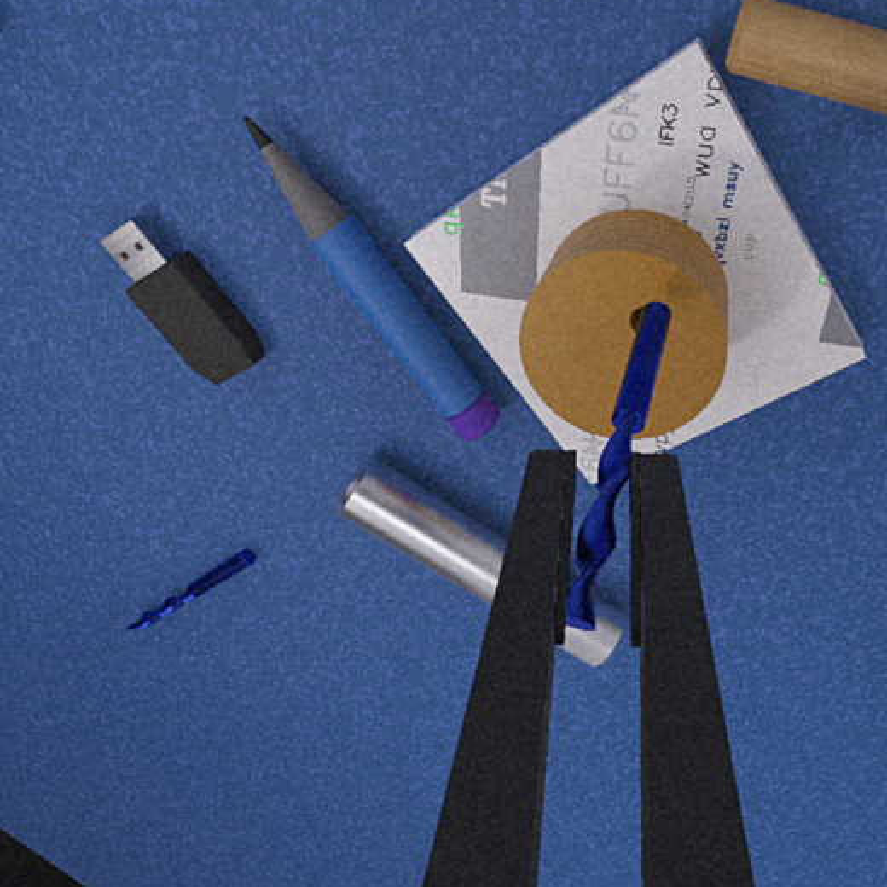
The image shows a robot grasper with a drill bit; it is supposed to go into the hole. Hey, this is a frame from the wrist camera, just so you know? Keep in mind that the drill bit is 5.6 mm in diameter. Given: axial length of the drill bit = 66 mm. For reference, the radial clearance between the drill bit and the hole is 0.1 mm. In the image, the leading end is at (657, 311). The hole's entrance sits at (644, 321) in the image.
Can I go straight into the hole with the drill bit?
No. Swing the drill bit's tail end 13 degrees toward the camera, pivoting on its leading end. Move the drill bit 2.0 mm left and 5.2 mm away from the camera. Then guide it straight in.
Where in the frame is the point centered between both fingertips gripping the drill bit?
(603, 459)
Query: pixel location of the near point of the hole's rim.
(647, 307)
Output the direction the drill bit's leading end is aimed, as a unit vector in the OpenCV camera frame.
[0.20, -0.71, 0.68]
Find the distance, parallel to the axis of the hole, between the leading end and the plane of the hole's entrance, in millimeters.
6.0 mm
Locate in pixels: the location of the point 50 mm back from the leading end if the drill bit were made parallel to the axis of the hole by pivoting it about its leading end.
(625, 467)
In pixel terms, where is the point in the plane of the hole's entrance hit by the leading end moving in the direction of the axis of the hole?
(659, 298)
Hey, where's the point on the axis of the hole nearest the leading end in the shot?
(641, 334)
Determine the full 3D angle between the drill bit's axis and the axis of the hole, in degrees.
14 degrees
